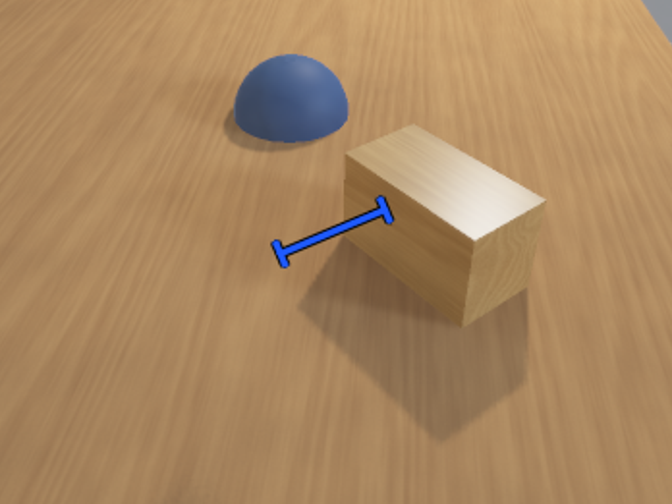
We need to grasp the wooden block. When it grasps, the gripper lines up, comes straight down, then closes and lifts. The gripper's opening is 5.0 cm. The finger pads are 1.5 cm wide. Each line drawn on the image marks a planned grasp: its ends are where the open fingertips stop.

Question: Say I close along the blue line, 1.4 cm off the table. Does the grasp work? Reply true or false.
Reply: false
